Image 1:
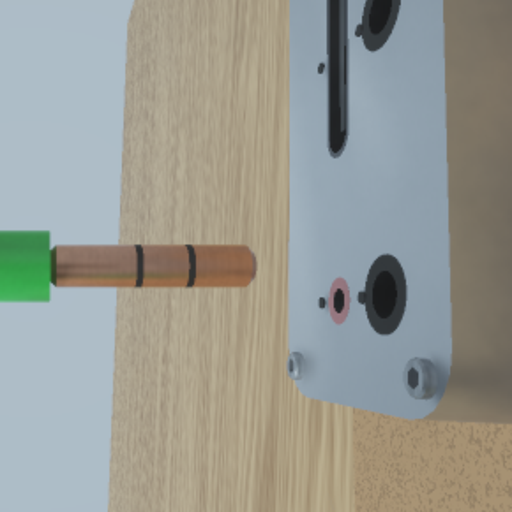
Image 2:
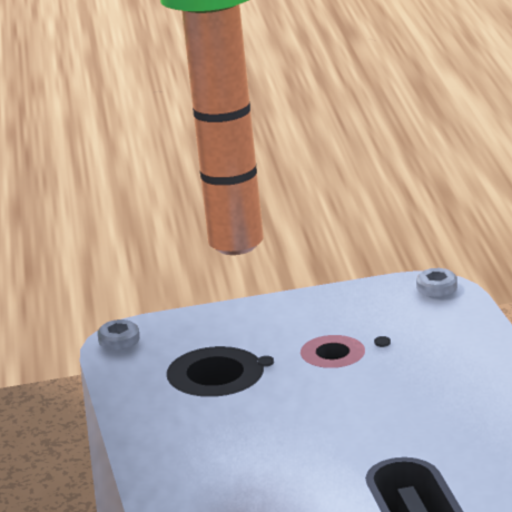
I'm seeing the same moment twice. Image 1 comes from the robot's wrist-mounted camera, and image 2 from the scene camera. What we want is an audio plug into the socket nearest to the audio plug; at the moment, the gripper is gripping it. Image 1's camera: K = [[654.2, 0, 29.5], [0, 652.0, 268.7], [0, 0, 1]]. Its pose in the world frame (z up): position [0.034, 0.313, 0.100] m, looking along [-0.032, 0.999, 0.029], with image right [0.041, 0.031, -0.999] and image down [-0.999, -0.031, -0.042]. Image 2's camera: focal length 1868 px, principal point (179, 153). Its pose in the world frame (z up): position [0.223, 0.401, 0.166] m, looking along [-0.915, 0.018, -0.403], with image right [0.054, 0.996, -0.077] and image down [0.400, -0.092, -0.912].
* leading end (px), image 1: (251, 266)
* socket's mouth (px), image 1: (384, 294)
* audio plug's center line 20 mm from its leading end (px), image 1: (116, 266)
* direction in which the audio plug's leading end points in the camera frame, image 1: [1.00, 0.00, 0.00]
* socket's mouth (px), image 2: (215, 371)
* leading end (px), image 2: (236, 246)
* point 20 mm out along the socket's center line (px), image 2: (203, 220)
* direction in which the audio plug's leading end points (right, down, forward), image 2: [0.11, 0.92, 0.37]
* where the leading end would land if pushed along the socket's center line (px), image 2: (246, 382)
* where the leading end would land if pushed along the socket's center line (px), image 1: (373, 271)
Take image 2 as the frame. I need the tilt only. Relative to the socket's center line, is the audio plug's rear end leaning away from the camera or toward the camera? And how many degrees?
2 degrees away
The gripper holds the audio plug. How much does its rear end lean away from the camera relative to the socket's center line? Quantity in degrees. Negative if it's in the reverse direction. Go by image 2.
2
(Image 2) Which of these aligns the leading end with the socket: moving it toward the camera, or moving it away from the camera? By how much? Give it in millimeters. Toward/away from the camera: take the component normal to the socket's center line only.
3 mm away
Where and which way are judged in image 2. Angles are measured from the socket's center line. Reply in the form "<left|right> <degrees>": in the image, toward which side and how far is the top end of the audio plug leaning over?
left 2
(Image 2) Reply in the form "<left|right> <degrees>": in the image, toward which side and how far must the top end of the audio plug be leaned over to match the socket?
right 2
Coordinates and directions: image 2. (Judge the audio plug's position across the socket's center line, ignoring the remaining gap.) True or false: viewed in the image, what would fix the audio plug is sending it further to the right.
False
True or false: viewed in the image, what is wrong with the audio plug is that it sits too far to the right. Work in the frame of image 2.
True
